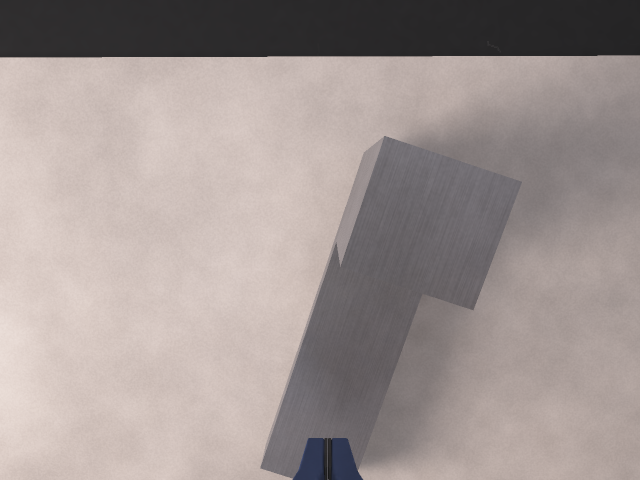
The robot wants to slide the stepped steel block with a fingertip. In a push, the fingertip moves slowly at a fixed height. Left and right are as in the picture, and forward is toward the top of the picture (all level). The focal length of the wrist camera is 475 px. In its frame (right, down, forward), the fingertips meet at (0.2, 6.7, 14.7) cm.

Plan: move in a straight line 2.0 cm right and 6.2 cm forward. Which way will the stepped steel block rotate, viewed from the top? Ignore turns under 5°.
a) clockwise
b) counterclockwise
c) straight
c
